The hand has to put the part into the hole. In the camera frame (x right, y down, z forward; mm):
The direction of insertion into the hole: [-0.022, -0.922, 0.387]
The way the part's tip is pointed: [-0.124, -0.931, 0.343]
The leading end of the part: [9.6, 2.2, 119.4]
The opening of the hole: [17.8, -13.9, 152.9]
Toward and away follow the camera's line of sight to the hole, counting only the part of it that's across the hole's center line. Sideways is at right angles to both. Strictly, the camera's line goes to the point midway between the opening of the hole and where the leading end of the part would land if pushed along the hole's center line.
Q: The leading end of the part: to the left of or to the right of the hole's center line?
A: left

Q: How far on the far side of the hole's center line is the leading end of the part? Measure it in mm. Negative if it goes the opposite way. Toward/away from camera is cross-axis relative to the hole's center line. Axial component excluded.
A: -25.5

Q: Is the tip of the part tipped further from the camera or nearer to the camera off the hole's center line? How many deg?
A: nearer, 3.2°

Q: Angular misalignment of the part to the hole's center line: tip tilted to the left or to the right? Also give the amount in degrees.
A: left, 5.5°
